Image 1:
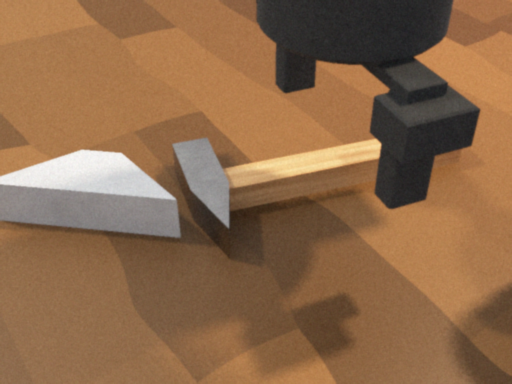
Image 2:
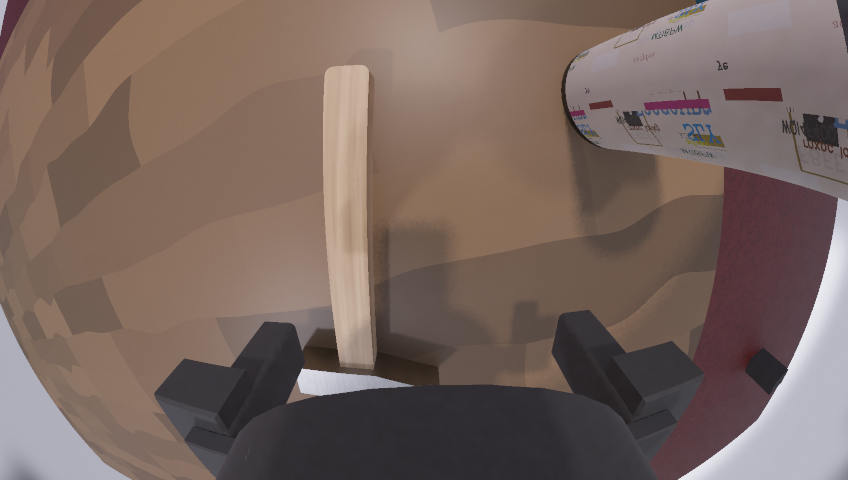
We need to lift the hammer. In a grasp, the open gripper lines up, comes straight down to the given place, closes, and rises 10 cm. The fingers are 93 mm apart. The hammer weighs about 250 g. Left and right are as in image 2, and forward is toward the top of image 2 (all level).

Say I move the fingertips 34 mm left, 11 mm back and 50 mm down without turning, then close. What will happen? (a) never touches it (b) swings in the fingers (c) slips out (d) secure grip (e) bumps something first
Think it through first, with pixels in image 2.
Open fingertips: [278, 301] and [450, 299]
Their height above the table: 7 mm
Way in: clear.
The fingers overlap it by 8 mm from their tips.
Width at the pads: 20 mm
Once gripped, the pads press on it head-on.
Weight: about 250 g
Center of mass: [354, 363], 40 mm horizontally from the middle of where it's gripped
The pads can hold that.
Answer: d

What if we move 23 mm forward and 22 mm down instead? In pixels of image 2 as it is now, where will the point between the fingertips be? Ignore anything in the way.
[426, 260]

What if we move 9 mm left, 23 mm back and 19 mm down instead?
[405, 359]
